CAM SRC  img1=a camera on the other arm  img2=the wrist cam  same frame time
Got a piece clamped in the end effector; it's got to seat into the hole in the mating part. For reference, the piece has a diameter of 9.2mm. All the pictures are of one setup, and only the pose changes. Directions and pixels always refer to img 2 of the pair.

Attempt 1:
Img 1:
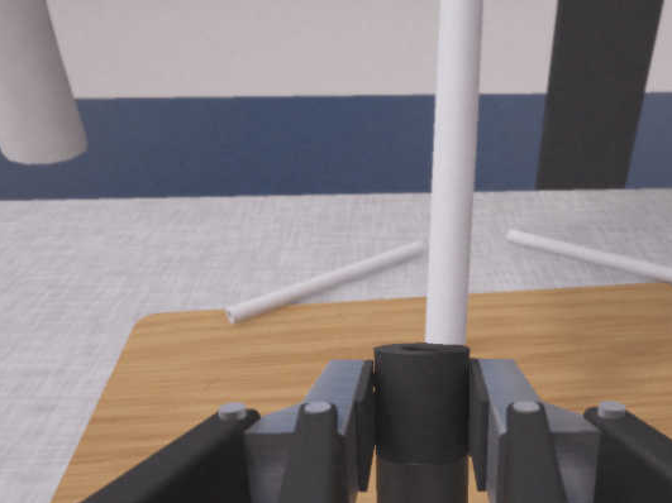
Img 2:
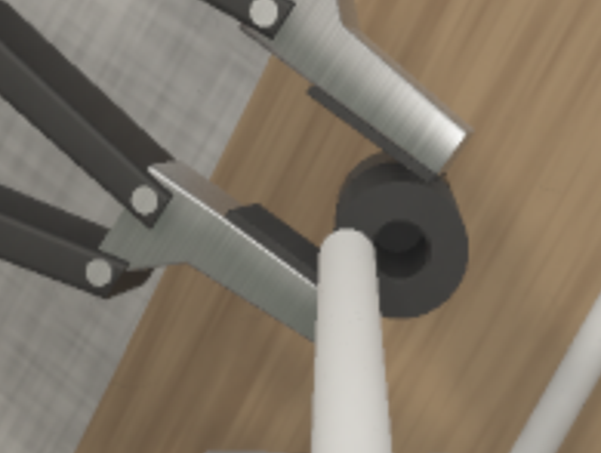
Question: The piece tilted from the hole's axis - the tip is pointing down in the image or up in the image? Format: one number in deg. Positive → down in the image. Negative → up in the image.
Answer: -4
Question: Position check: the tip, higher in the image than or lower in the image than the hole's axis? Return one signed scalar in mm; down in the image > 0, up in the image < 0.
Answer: 0.4
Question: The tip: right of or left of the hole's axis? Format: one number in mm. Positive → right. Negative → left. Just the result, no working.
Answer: -8.8
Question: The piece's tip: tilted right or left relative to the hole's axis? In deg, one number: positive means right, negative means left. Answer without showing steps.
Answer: -1
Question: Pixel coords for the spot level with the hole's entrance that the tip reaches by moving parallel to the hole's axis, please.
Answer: (347, 254)

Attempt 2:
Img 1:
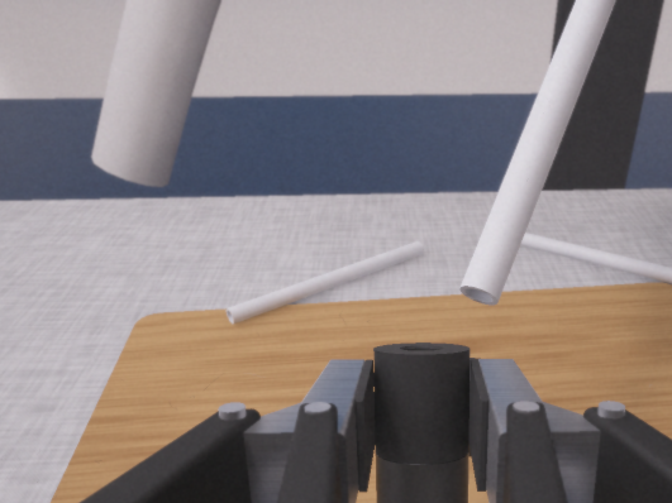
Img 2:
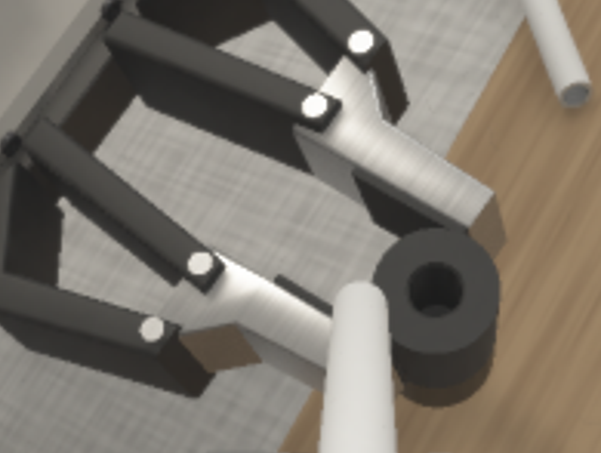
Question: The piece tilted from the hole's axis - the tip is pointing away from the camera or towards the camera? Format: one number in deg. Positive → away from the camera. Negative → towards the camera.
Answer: 29
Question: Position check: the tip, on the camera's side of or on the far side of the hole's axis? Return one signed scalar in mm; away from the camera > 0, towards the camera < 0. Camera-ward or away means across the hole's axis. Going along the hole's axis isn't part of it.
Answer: -5.5
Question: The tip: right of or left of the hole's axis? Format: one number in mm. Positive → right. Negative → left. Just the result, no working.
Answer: -13.2
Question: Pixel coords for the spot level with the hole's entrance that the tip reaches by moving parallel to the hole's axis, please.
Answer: (364, 329)

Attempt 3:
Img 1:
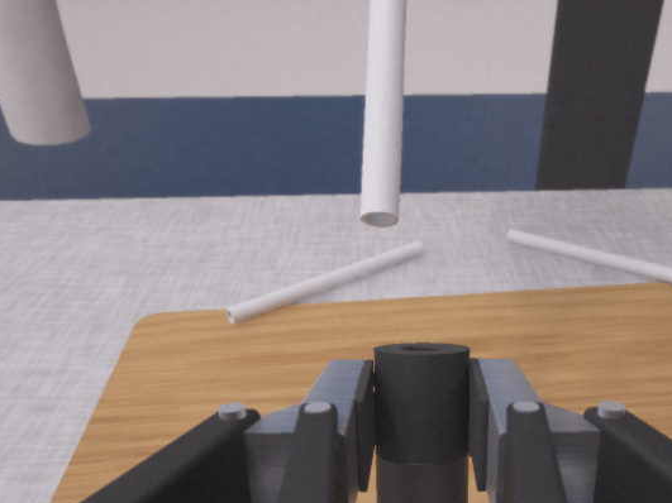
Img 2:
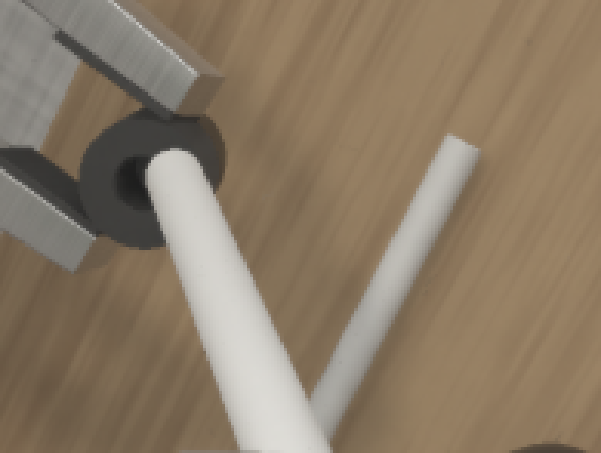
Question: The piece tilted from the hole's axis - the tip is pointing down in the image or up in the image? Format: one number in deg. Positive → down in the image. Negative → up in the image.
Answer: -12
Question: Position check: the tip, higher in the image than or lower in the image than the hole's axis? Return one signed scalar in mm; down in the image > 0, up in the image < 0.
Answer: -5.2
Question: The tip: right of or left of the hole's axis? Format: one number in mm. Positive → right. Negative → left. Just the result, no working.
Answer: 9.8
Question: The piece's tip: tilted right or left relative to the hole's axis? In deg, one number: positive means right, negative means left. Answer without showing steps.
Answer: -14
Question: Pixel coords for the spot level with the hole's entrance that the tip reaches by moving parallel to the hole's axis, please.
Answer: (195, 155)
